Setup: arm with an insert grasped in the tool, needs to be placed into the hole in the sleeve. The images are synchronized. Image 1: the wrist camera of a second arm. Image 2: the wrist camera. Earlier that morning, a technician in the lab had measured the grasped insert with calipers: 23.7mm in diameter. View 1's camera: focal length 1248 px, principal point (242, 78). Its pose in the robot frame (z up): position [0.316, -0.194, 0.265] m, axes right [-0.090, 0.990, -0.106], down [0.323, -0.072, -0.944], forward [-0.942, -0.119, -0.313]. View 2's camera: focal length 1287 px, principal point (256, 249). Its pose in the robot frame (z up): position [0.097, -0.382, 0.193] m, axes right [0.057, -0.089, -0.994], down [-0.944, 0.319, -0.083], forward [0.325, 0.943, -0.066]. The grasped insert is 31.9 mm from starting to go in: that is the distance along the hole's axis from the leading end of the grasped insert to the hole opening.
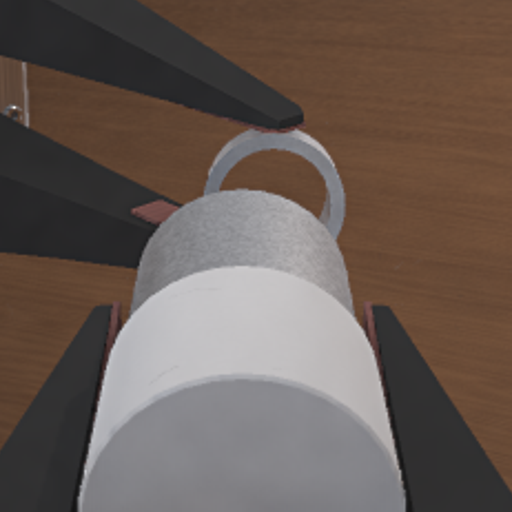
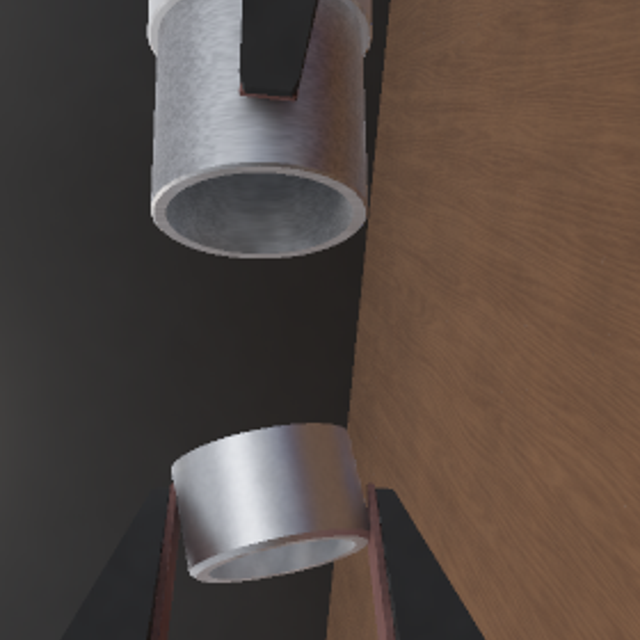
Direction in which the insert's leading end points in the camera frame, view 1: [-0.01, 0.07, -1.00]
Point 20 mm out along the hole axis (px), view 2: (259, 353)
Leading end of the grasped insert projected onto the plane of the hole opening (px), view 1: (279, 288)
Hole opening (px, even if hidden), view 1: (242, 287)
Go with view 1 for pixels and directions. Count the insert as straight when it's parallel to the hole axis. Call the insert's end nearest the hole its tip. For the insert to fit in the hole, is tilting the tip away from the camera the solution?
Yes
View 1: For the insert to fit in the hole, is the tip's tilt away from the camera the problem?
No
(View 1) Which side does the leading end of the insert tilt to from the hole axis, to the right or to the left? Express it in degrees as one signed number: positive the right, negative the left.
0
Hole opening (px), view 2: (259, 215)
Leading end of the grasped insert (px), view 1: (273, 205)
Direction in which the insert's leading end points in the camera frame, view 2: [-0.20, -0.90, 0.39]
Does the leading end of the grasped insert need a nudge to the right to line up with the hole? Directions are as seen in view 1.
No
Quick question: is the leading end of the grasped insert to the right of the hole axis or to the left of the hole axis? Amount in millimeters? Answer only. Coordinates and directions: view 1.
Right, 5.3 mm
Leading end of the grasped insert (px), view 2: (260, 453)
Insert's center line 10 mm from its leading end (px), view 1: (273, 195)
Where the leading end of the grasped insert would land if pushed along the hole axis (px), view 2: (261, 232)
